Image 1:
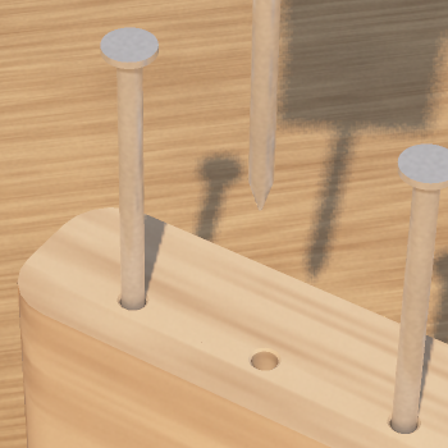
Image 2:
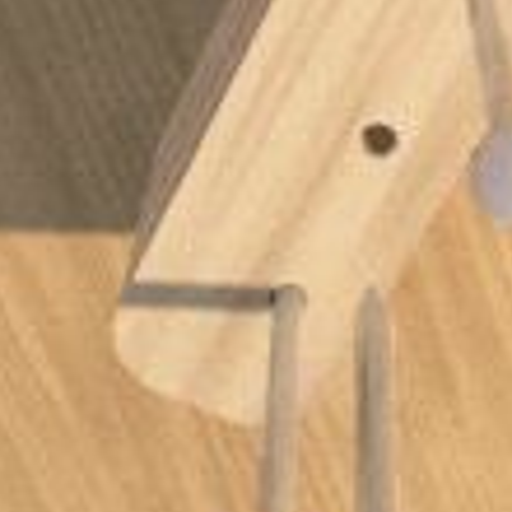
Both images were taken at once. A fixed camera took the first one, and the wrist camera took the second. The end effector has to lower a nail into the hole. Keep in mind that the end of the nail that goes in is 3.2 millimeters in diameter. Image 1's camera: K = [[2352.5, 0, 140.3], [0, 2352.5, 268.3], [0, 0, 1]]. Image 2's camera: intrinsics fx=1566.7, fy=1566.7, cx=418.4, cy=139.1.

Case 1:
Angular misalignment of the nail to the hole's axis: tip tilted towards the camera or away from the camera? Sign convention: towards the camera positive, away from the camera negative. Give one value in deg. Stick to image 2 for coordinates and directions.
0
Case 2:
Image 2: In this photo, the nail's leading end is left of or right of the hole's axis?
Left
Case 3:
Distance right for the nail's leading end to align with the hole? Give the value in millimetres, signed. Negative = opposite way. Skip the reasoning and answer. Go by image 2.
+0.9
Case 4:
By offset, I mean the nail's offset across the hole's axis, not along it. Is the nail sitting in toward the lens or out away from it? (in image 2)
out
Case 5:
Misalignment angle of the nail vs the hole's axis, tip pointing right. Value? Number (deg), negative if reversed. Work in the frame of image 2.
0
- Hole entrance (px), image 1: (264, 359)
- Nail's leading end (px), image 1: (260, 209)
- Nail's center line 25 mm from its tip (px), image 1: (265, 45)
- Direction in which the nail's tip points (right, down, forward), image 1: [0.01, 0.74, 0.67]
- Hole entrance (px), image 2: (378, 141)
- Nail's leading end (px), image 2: (371, 286)
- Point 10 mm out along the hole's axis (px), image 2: (379, 190)
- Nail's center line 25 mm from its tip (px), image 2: (376, 477)
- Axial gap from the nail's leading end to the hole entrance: 24.6 mm
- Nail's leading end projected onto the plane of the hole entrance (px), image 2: (369, 153)
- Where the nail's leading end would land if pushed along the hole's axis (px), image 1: (255, 353)
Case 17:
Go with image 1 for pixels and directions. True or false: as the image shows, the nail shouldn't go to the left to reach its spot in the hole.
True
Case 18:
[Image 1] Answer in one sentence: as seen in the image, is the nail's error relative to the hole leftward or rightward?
Its error is leftward.
